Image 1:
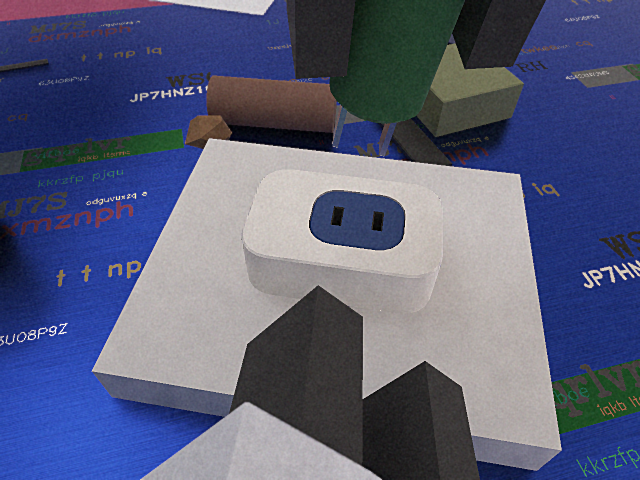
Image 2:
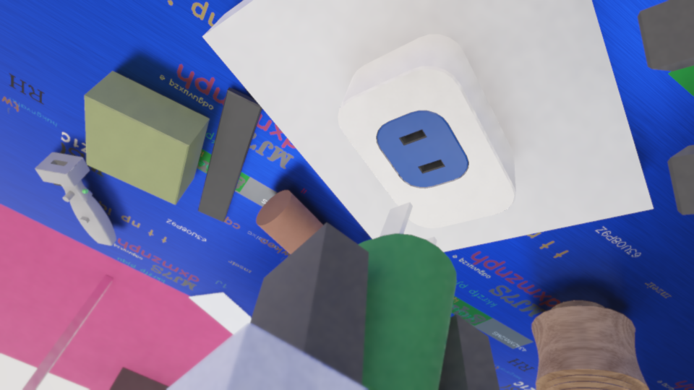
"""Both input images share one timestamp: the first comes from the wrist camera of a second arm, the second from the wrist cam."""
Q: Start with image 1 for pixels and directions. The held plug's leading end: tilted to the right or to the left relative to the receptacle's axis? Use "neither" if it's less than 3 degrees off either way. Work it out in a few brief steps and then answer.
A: Leading end at (358, 144)
30 mm back along its center line: (390, 40)
If it were straight, that would be at (368, 36)
The difference has a component of 21.9 px to the right
At about 4.53 px/mm, that's 21.9 / 4.53 = 4.8 mm
Its tail end leans asin(4.8 / 30) = 9° that way, so its leading end points to the left
Final answer: Left
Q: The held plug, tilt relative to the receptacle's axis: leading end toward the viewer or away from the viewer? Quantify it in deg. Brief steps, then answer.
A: If it were straight, the held plug would be seen about 52° from end-on
It's seen about 52° from end-on
Its tail end leans 52 - 52 = 0°
Final answer: 0 degrees
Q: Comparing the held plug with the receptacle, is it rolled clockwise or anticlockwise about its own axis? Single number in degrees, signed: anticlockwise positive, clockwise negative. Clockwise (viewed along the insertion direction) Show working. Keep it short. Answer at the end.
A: Across its leading end, its midline runs from (332, 139) to (384, 149)
Matched to the receptacle, that would run from (332, 138) to (384, 151)
So it's rolled about 5° anticlockwise
Final answer: 5
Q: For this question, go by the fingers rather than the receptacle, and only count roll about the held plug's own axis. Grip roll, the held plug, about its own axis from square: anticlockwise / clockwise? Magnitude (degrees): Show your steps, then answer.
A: Across its leading end, its midline runs from (332, 139) to (384, 149)
Square in the fingers, that would run from (332, 143) to (383, 146)
So it's rolled about 12° clockwise
Final answer: 12 degrees clockwise
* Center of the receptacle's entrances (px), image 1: (357, 218)
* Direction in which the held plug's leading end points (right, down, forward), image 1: [-0.17, 0.62, 0.76]
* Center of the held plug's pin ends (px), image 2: (414, 224)
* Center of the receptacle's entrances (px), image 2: (422, 152)
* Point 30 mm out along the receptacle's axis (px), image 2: (410, 223)
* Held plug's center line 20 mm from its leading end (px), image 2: (397, 277)
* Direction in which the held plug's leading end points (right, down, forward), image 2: [0.31, -0.58, 0.75]
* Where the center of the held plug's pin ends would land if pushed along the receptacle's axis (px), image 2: (424, 156)
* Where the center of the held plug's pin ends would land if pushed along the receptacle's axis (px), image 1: (351, 217)
